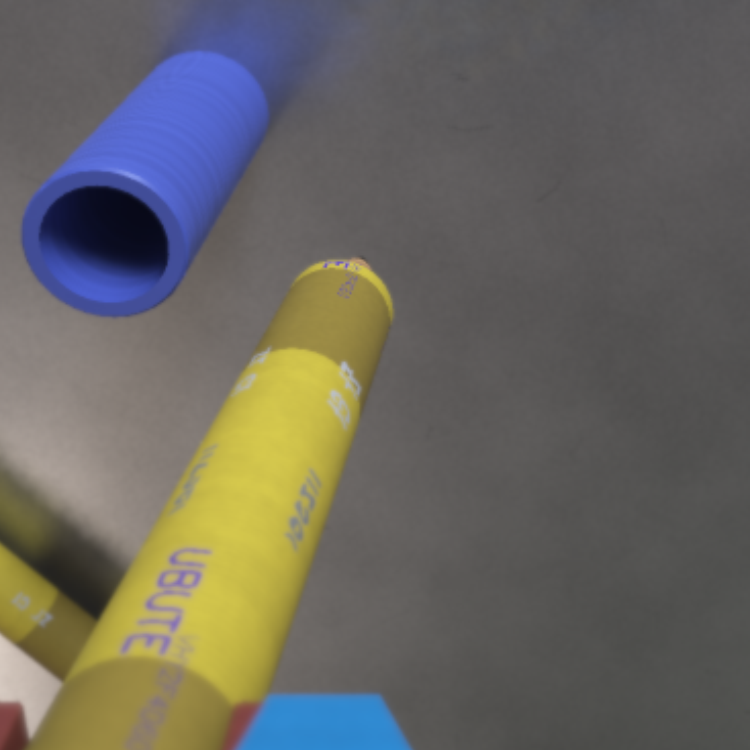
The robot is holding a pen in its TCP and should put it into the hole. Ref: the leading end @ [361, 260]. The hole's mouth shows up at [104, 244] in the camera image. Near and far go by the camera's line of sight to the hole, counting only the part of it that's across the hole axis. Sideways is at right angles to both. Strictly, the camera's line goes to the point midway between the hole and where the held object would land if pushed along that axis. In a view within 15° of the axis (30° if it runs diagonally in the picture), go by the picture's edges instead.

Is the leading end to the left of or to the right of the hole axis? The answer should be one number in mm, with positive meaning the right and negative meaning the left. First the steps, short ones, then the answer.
Leading end at [361, 260], hole at [104, 244]
Gap along the axis ≈ 10.4 mm
Pushed straight in, it lands at [373, 220]
Its miss has a component of 226.6 px to the right
Scale that way ≈ 8.55 px/mm
Offset = 226.6 / 8.55 = 26.5 mm
=> 26.5
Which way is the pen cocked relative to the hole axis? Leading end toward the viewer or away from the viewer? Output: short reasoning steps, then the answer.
If it were straight, the pen would be seen about 28° from end-on
It's seen about 23° from end-on
Its tail end leans 28 - 23 = 5° toward the viewer, so its leading end points away from the viewer
=> away
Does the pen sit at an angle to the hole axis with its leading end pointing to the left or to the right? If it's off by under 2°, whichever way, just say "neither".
right
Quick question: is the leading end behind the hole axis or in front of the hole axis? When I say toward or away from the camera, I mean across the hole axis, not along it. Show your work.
Leading end at [361, 260], hole at [104, 244]
Gap along the axis ≈ 10.4 mm
Pushed straight in, it lands at [373, 220]
Its miss has a component of 140.2 px toward the viewer
Scale that way ≈ 7.57 px/mm
Offset = 140.2 / 7.57 = 18.5 mm
=> in front
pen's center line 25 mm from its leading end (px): [317, 360]
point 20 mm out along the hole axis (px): [39, 331]
